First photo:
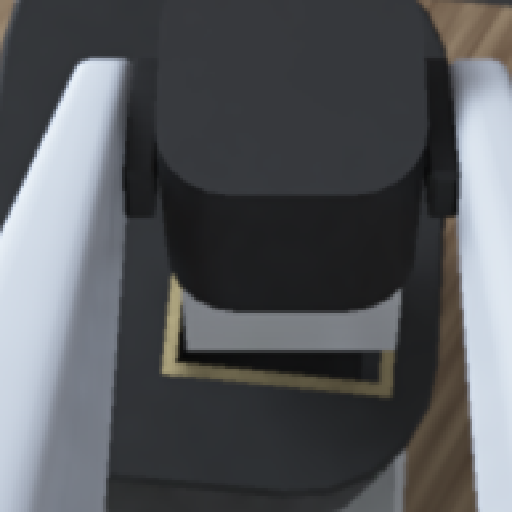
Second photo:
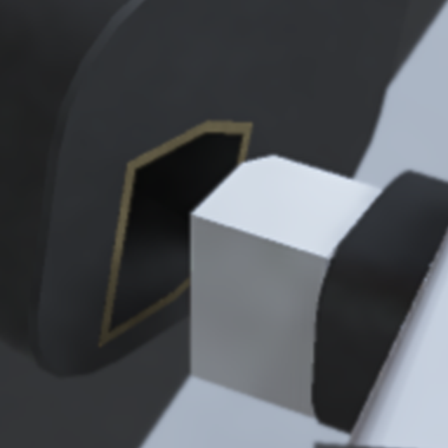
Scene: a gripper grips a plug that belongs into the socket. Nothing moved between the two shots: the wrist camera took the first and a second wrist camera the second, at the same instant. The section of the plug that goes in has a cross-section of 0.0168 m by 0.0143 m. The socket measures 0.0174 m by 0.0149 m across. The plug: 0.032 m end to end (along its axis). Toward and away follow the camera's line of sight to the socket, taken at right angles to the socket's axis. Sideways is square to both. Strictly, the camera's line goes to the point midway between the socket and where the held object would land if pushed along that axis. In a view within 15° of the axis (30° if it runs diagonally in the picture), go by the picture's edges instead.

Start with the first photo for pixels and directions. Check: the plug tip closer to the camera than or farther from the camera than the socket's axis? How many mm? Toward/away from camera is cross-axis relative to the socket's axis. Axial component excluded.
closer, 0.2 mm
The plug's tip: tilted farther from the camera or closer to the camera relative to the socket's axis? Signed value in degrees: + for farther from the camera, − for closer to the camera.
-8
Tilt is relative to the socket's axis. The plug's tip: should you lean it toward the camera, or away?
away
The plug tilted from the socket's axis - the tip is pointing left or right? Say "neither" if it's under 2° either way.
right
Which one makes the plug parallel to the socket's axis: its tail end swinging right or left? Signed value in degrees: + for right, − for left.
10
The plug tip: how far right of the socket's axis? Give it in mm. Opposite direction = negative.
-0.1
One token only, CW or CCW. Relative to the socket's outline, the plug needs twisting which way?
CW
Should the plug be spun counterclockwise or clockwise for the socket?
Clockwise
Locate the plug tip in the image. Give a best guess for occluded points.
(291, 271)
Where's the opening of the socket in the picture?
(284, 287)
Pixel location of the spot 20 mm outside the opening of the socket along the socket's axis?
(314, 222)
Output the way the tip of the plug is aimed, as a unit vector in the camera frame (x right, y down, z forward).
[0.00, 0.57, 0.82]
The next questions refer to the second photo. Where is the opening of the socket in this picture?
(178, 219)
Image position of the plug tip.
(230, 251)
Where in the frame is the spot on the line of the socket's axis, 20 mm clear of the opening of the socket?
(361, 332)
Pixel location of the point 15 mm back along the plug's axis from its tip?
(389, 303)
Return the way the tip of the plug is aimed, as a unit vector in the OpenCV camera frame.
[-0.93, -0.28, 0.26]
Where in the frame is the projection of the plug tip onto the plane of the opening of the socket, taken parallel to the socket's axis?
(177, 219)
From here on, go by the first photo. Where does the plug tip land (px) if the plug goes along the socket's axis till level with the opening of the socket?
(283, 288)
